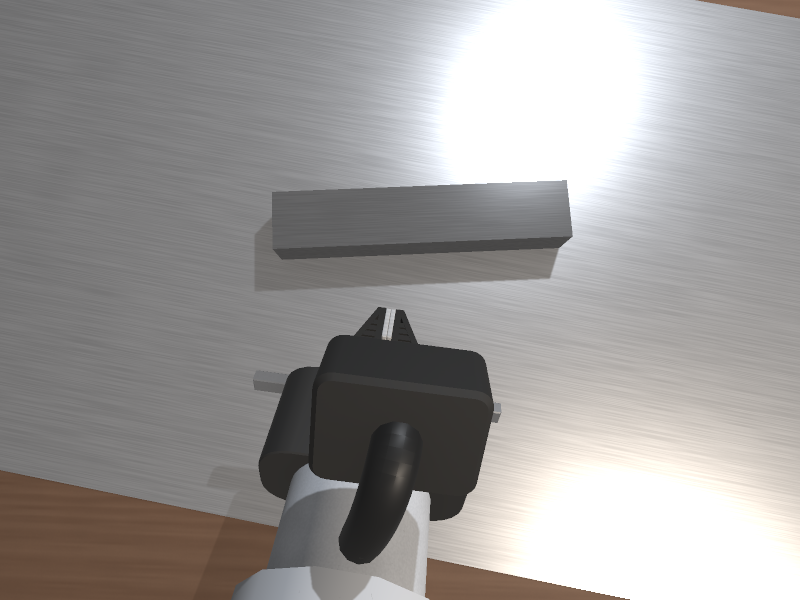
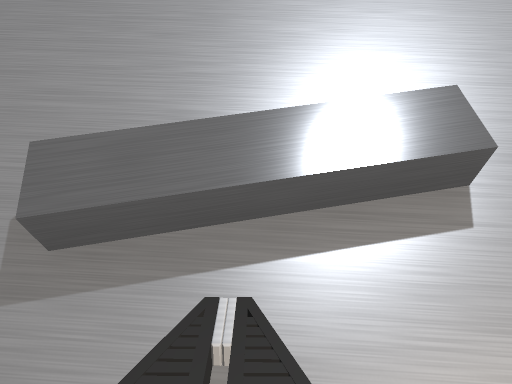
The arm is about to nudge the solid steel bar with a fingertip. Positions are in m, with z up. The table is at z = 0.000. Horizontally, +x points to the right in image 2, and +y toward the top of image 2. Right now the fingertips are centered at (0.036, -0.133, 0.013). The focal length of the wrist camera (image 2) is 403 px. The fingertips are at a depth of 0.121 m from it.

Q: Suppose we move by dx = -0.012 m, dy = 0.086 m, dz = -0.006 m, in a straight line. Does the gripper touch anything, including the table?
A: Yes.
